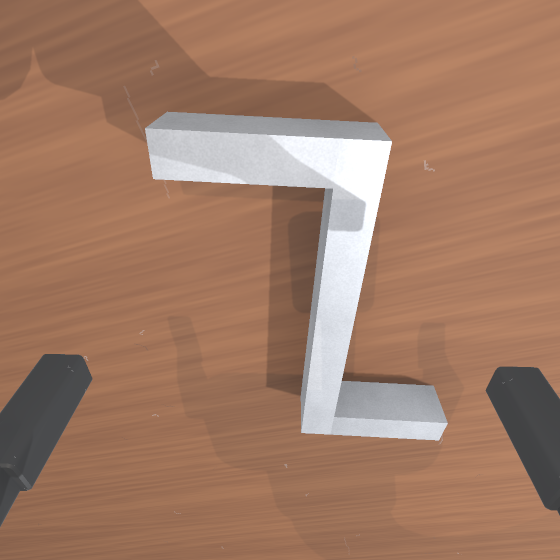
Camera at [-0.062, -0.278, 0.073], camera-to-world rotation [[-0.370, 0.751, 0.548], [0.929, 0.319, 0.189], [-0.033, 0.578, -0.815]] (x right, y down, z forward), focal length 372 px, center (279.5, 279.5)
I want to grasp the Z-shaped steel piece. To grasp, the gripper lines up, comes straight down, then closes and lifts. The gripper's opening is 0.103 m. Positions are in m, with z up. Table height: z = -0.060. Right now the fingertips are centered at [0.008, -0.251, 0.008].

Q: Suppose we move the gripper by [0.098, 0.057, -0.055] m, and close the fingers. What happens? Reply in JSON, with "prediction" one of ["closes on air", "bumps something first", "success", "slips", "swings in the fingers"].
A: {"prediction": "closes on air"}

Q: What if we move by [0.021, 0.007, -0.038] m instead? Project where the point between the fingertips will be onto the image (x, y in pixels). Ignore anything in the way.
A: [286, 332]

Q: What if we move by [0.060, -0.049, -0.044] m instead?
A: [125, 346]

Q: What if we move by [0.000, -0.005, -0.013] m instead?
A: [271, 332]

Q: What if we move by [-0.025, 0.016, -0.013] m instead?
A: [381, 291]
